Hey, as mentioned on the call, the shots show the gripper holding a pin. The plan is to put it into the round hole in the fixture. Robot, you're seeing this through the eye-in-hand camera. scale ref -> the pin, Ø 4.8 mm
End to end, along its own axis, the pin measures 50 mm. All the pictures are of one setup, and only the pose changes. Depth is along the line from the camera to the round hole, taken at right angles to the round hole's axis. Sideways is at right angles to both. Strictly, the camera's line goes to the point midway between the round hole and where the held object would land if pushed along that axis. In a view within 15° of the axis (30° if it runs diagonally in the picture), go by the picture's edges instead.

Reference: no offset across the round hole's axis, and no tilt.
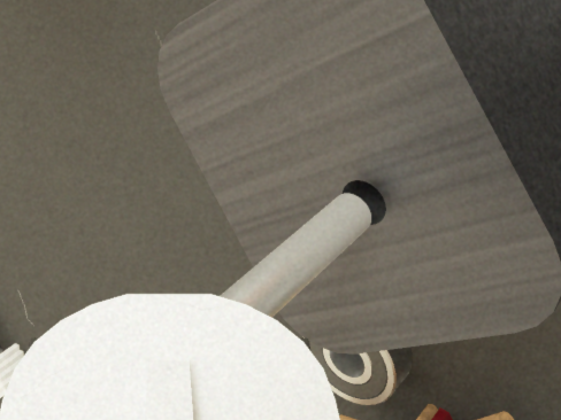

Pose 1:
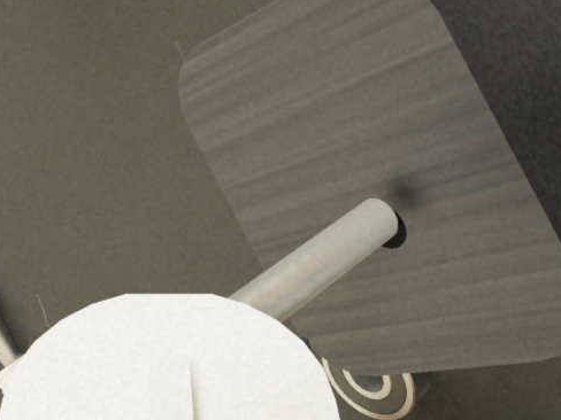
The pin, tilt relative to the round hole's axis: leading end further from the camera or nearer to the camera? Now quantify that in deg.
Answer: Nearer, 3 deg

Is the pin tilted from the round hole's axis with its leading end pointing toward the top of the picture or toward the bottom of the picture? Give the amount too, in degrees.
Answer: Down, 3 deg

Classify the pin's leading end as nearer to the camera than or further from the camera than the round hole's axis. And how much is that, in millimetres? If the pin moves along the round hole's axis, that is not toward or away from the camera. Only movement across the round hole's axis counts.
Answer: Nearer, 3.0 mm

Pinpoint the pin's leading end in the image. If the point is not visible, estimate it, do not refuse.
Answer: [382, 216]

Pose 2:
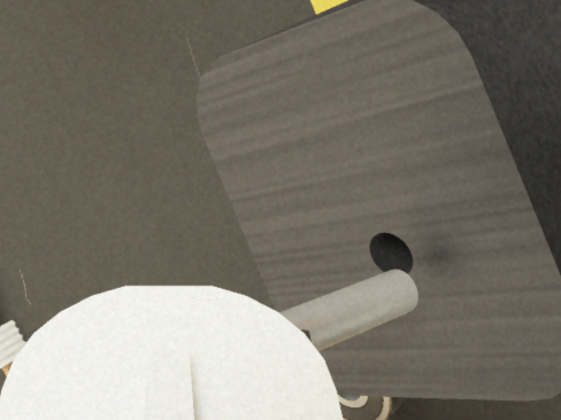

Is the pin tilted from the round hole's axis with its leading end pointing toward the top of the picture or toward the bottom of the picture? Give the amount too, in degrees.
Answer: Down, 13 deg

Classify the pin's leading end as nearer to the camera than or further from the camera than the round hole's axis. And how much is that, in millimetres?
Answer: Nearer, 1.4 mm

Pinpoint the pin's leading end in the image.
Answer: [403, 289]
